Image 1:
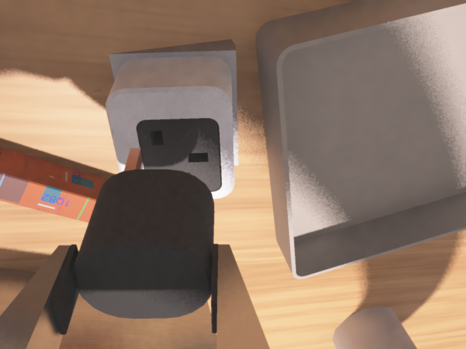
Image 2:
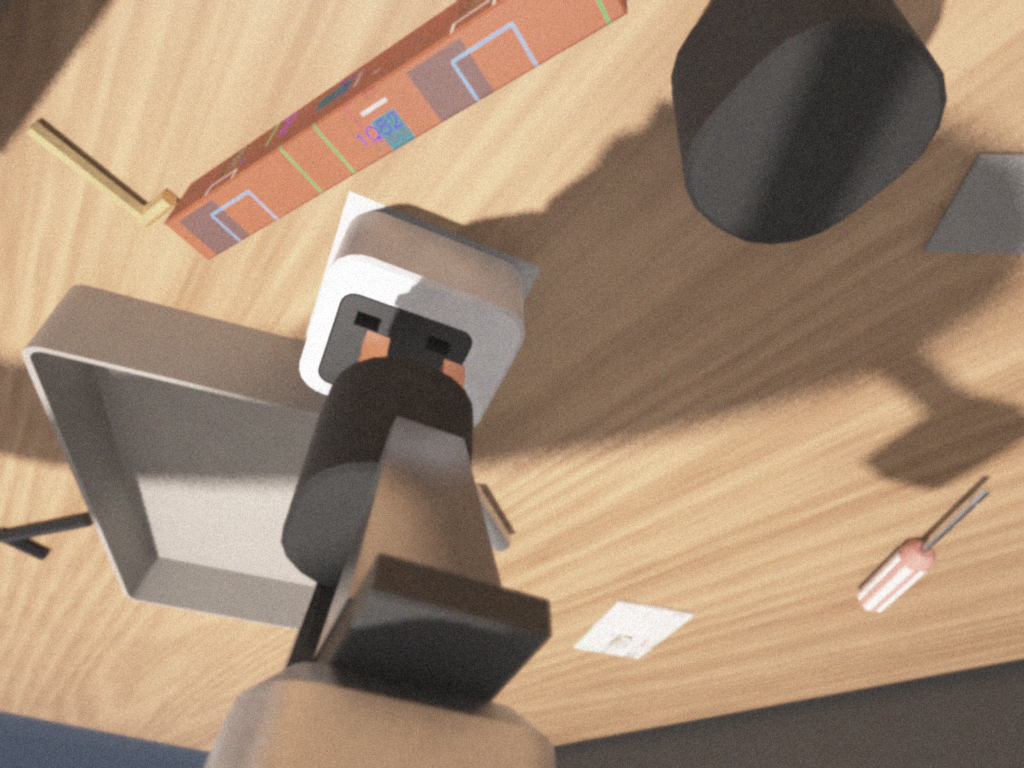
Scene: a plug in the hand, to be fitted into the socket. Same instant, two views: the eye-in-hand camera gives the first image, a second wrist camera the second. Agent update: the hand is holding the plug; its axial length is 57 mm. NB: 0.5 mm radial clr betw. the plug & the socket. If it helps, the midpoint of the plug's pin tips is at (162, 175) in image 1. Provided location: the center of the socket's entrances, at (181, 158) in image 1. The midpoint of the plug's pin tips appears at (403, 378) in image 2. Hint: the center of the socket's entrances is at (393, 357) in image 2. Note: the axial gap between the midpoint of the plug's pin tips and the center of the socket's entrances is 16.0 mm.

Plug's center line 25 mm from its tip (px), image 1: (155, 216)
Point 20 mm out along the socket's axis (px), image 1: (177, 186)
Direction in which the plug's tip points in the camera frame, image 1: [-0.02, -0.61, 0.79]
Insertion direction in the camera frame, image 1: [-0.02, -0.61, 0.79]
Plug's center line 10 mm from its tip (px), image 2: (399, 400)
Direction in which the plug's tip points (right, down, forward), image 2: [-0.02, -0.62, 0.79]
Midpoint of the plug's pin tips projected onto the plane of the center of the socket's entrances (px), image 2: (409, 345)
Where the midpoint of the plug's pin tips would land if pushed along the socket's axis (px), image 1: (166, 153)
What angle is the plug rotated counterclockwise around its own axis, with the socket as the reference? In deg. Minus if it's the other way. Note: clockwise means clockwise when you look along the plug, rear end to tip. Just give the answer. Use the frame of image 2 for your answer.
-2
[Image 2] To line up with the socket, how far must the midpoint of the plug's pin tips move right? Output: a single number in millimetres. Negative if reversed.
-3.8
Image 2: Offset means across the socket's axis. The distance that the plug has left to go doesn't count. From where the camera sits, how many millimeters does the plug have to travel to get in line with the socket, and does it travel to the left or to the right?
3.8 mm, to the left
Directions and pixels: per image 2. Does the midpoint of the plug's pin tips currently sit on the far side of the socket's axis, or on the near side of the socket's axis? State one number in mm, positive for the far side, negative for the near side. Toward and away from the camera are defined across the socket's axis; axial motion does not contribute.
-5.6
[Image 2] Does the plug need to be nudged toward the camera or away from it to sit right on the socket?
Away from it
